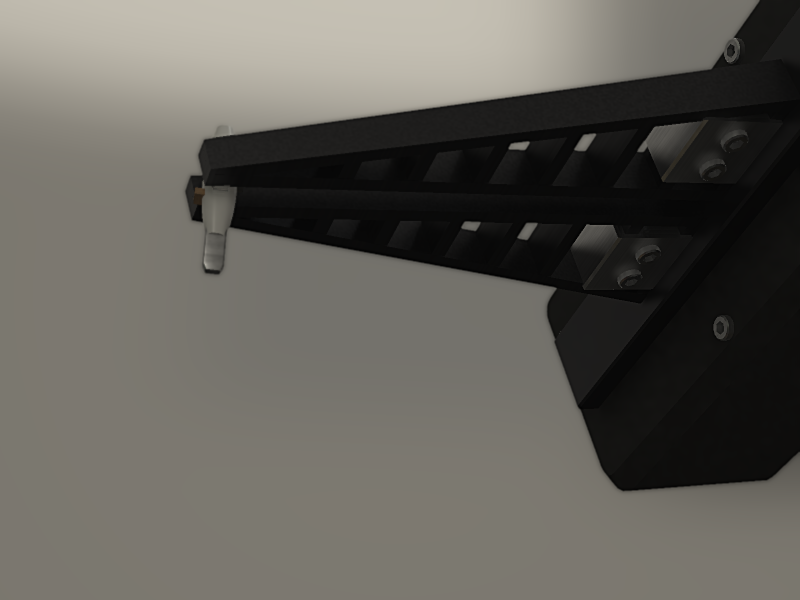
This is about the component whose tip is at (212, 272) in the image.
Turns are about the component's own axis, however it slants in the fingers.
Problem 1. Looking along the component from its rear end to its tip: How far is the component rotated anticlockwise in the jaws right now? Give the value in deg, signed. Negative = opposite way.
-8
